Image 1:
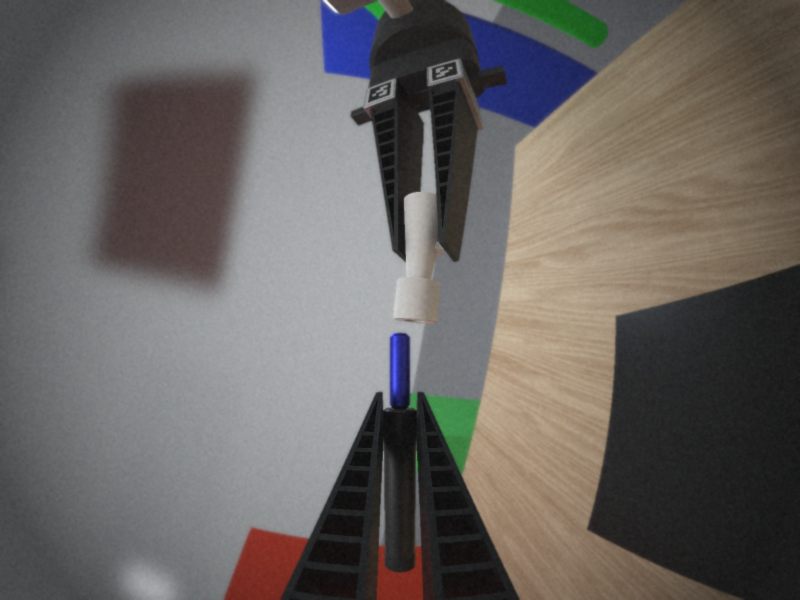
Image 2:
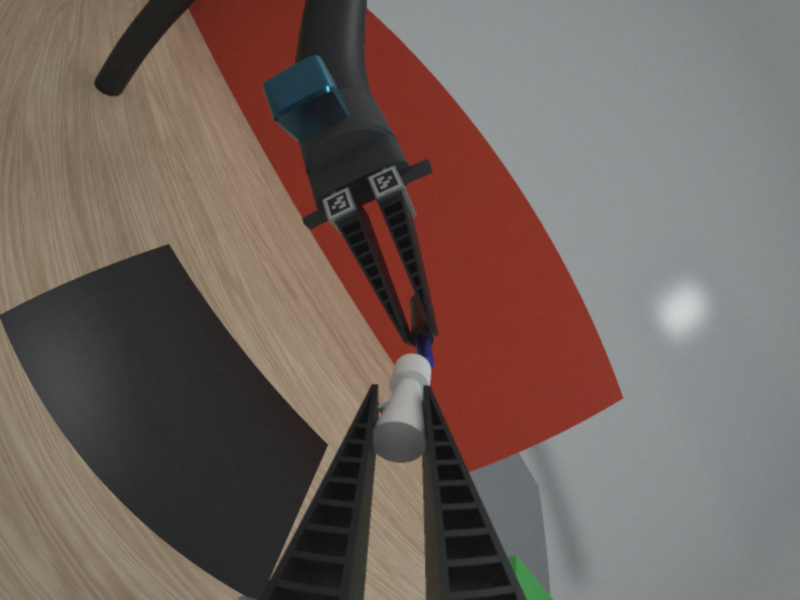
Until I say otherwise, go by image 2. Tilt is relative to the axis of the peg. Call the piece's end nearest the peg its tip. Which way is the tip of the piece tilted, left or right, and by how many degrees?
Right, 7 degrees
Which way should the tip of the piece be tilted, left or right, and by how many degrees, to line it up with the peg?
Left, 7 degrees
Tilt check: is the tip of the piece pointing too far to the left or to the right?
right
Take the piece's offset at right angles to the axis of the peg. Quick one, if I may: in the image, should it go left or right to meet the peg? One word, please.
right
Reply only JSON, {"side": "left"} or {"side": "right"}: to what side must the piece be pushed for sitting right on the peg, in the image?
{"side": "right"}
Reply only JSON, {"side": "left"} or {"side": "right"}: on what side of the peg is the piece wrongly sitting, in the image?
{"side": "left"}
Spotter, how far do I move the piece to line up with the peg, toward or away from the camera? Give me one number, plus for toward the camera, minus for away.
-1 mm
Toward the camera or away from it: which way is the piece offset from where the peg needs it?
Toward
